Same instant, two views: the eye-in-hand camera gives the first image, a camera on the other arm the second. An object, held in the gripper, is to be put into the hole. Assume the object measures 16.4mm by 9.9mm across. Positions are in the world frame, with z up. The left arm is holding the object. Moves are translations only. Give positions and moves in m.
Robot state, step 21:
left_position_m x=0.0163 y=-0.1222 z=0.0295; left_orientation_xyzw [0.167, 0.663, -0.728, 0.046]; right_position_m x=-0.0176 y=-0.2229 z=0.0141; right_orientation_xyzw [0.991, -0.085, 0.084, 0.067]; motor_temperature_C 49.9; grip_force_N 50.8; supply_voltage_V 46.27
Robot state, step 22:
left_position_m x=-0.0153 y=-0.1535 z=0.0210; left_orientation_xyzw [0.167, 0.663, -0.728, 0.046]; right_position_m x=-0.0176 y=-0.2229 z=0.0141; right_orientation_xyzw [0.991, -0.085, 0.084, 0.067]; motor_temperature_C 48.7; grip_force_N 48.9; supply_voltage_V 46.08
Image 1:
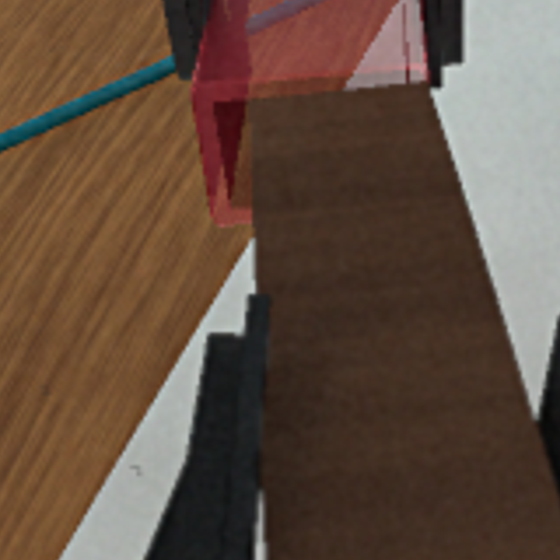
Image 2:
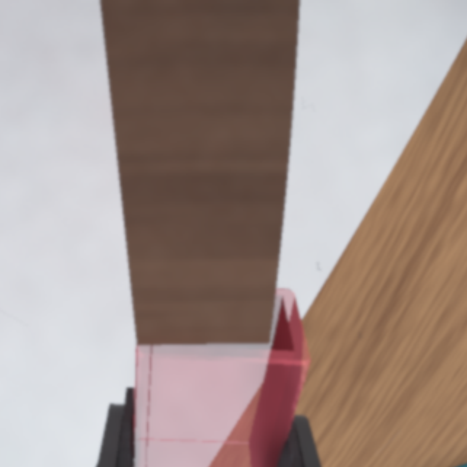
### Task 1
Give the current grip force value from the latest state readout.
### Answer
48.9 N
